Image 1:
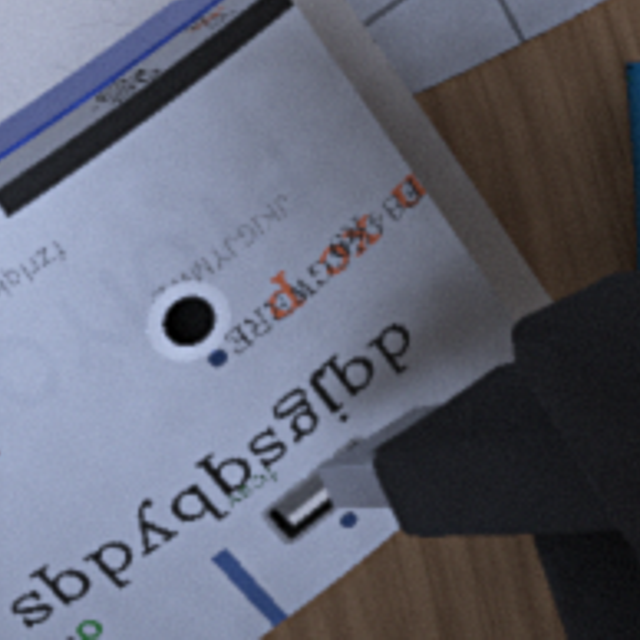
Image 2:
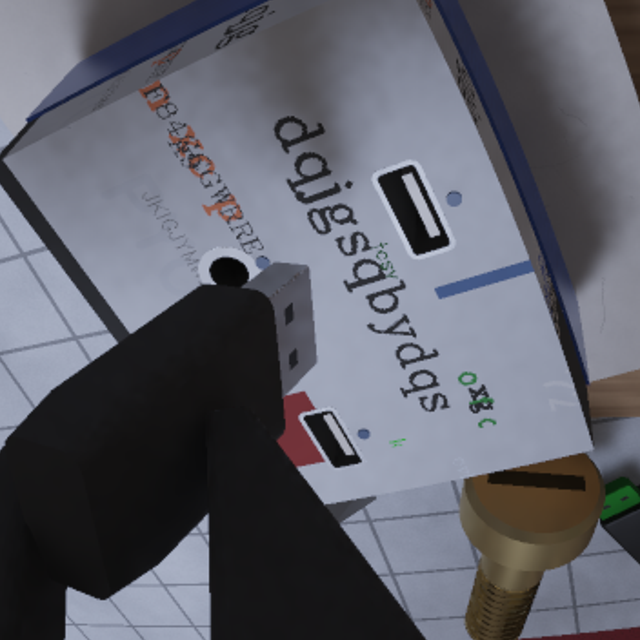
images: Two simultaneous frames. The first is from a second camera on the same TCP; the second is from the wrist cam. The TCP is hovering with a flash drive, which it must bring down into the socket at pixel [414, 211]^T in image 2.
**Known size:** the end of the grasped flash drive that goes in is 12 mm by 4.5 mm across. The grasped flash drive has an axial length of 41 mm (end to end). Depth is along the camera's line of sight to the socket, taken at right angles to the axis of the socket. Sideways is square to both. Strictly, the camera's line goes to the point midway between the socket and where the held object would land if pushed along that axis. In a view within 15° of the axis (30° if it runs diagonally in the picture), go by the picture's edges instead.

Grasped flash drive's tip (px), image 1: (375, 457)
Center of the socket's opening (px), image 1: (324, 491)
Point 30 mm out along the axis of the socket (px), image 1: (468, 594)
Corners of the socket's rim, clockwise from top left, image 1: (266, 513), (357, 439), (380, 467), (290, 541)
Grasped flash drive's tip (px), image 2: (296, 312)
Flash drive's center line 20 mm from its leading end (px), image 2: (200, 398)
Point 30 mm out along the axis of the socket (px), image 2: (401, 371)
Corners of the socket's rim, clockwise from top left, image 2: (375, 176), (413, 163), (451, 244), (415, 256)
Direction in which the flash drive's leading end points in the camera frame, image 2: [0.60, -0.41, 0.69]
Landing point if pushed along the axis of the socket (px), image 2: (319, 220)
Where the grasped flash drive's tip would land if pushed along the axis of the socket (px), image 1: (291, 403)
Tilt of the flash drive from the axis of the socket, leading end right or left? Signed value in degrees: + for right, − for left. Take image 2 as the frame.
19
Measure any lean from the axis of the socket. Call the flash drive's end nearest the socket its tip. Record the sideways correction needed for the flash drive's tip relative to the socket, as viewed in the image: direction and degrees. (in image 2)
Left, 19°
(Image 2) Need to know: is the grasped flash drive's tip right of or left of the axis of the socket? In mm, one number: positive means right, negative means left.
-12
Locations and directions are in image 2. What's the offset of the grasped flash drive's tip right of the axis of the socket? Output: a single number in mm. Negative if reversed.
-12
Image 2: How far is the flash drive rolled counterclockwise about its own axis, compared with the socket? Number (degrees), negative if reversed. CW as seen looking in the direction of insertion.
-18
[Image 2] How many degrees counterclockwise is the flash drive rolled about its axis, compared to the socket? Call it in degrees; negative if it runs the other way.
-18
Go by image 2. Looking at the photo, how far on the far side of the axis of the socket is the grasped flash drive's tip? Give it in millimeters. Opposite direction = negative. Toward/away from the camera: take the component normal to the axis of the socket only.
4
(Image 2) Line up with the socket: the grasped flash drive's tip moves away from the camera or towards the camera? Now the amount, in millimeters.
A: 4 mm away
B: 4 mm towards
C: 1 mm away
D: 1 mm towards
B
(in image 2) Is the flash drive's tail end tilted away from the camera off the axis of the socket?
No
